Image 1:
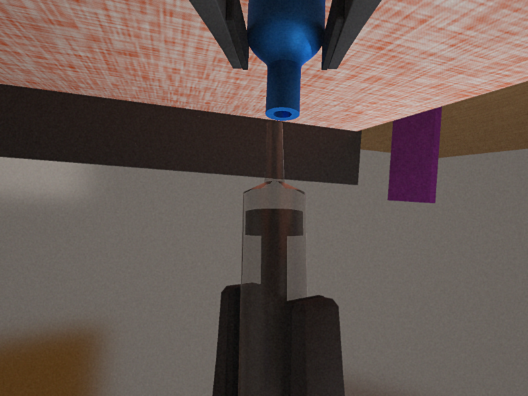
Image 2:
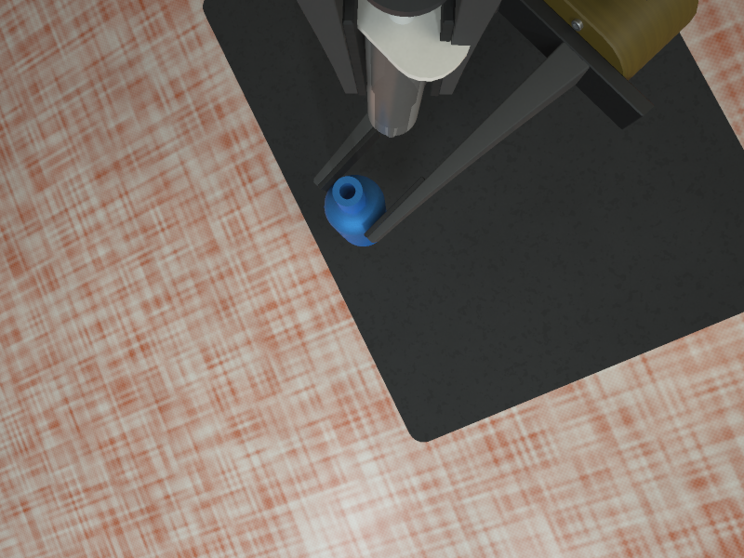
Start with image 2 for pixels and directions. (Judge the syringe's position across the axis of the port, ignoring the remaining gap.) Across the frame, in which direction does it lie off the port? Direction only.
right
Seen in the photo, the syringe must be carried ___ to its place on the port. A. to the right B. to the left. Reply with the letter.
B
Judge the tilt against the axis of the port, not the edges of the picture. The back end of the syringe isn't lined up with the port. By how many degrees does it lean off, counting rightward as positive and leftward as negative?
+3°
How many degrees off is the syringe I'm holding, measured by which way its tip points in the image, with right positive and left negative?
-3°
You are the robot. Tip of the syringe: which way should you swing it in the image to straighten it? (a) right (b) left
a
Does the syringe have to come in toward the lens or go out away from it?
in
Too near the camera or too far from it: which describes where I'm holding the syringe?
Too far from it.
